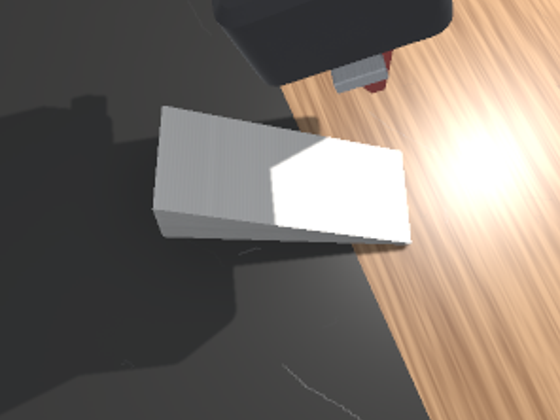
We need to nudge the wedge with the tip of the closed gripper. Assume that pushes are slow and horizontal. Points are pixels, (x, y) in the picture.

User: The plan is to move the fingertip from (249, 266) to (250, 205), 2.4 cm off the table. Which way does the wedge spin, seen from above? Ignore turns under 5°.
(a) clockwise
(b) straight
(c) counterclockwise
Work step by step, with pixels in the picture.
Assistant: In the picture, it goes mostly up.
The center of mass is at (253, 182). Projected to the push's height, it's at (254, 173).
The push's line passes through the center of mass.
Pushing up, through the center of mass, slides it with almost no turn.
Answer: b
